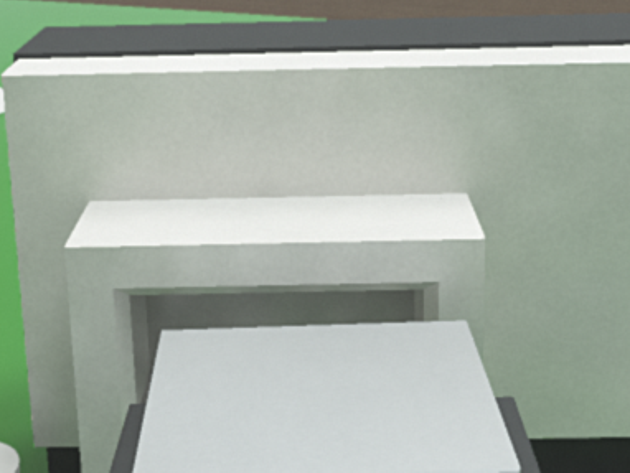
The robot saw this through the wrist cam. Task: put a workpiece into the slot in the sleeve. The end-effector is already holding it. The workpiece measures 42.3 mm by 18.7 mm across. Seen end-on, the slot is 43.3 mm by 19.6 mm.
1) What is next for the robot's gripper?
Shift the workpiece 5.5 mm to the left. Then guide it straight in.
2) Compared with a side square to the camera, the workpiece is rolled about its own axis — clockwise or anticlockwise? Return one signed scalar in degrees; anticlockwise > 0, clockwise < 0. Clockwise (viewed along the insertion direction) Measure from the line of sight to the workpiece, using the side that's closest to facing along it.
-2.6
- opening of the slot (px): (277, 359)
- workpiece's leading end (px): (315, 385)
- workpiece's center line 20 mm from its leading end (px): (321, 466)
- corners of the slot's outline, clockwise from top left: (127, 300), (425, 295), (425, 417), (135, 422)
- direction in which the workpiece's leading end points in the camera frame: [-0.02, -0.24, 0.97]
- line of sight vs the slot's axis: 27.3°
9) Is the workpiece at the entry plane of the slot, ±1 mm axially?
no
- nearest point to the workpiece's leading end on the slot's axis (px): (276, 383)
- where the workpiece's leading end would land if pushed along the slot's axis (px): (315, 362)
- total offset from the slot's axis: 5.5 mm
